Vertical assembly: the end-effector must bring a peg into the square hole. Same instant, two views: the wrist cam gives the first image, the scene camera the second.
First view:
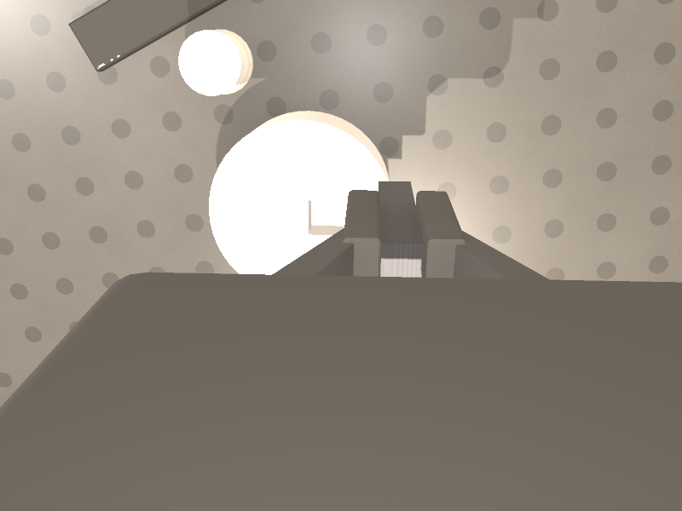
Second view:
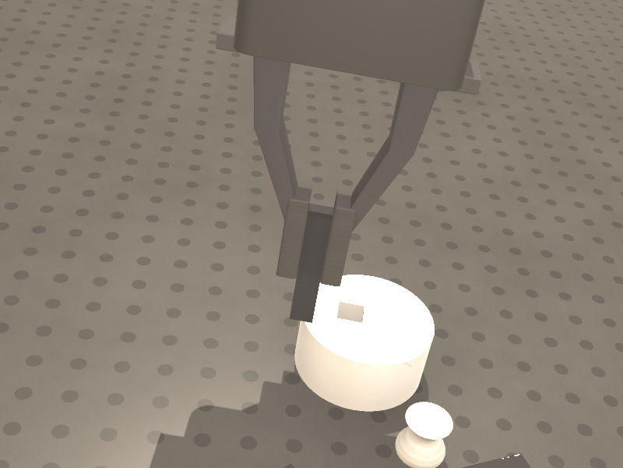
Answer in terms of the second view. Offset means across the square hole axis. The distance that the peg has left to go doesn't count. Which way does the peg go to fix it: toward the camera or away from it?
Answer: Away from the camera, 8.1 mm.
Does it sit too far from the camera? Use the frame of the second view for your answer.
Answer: No.
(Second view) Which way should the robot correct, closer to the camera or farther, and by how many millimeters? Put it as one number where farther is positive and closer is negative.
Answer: +8.1 mm
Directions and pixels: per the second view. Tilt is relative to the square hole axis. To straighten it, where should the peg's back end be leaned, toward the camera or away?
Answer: It should be leaned toward the camera.
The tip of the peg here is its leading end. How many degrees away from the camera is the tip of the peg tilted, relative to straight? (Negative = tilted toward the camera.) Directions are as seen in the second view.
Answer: -4°
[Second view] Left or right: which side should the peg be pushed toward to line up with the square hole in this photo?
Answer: right
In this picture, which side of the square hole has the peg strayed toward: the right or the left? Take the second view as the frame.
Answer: It has strayed toward the left.
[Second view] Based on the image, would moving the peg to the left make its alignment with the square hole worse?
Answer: Yes
